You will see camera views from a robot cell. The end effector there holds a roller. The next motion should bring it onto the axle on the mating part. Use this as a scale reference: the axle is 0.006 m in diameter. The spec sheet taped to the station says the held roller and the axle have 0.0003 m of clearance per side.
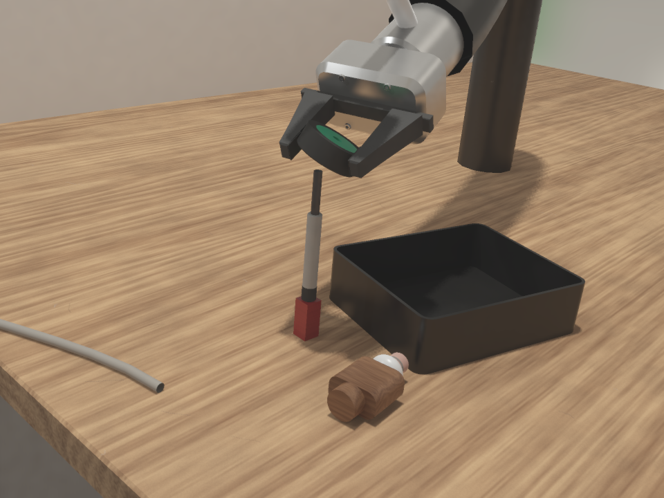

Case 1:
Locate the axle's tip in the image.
(318, 170)
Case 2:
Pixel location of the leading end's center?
(325, 158)
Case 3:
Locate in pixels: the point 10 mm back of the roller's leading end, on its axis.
(333, 145)
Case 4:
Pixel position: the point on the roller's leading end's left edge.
(296, 141)
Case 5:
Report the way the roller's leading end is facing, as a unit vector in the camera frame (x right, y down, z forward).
[-0.53, 0.79, 0.32]
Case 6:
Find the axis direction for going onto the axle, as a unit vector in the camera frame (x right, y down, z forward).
[-0.08, 0.91, 0.41]
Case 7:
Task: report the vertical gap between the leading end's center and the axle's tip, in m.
0.010 m
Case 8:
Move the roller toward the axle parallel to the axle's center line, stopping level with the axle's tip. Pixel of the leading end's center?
(324, 172)
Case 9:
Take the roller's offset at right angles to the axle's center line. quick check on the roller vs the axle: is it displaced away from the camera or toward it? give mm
toward the camera, 3 mm
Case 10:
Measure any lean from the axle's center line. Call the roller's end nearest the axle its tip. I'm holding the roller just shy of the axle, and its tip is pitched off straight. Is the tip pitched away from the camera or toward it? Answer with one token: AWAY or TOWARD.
TOWARD
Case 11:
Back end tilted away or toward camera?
away
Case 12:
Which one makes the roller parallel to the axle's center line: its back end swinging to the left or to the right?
left
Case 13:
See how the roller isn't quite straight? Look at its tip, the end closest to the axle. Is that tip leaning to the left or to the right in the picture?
Left
